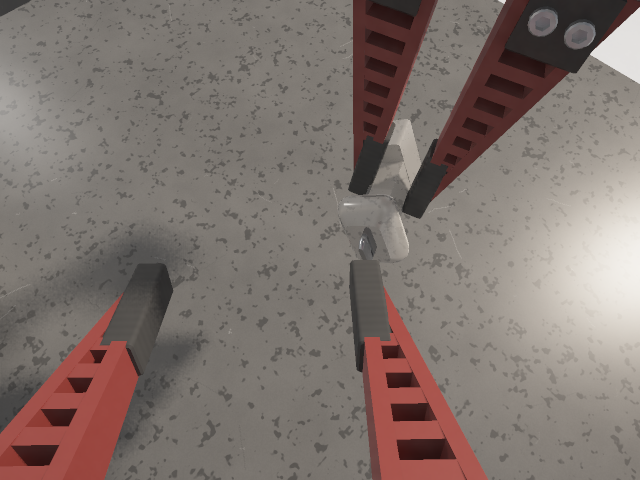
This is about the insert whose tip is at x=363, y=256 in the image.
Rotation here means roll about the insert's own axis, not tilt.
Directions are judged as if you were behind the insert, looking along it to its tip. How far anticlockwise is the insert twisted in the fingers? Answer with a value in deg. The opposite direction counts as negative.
-32
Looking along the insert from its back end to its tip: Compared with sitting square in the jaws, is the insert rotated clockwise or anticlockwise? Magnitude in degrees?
clockwise, 32°
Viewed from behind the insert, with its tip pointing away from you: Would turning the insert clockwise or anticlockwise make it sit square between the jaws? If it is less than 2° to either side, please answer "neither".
anticlockwise
